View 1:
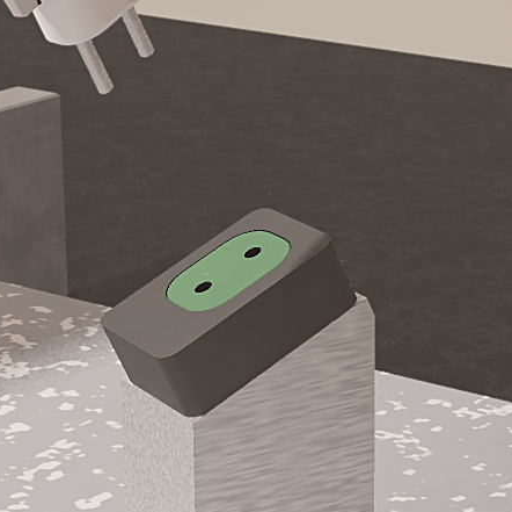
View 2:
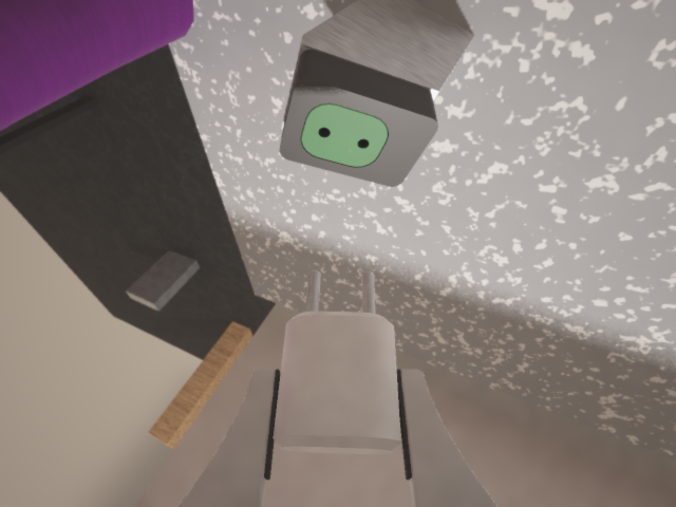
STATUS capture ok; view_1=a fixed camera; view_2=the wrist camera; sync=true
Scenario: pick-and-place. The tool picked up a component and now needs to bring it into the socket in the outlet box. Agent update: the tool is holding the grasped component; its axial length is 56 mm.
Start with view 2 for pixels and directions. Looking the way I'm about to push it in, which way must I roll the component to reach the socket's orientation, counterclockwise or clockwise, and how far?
Clockwise, 18°.
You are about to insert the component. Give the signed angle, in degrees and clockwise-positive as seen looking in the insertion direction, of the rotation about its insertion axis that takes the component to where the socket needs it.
+18°
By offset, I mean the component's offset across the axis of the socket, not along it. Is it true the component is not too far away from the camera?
No
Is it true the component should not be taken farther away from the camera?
Yes
